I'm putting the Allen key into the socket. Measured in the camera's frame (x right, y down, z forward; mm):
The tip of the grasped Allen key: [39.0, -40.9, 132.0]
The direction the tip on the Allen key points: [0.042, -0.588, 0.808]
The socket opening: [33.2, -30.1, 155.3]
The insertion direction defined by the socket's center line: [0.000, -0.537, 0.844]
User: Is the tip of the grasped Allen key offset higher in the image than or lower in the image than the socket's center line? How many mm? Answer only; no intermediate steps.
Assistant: 21.6 mm higher

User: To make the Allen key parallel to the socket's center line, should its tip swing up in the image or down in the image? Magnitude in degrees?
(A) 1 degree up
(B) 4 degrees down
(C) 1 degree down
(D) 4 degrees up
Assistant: B

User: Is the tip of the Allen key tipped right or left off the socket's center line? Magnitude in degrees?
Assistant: 2 degrees right

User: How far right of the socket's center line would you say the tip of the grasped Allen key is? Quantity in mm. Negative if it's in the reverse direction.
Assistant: 5.8
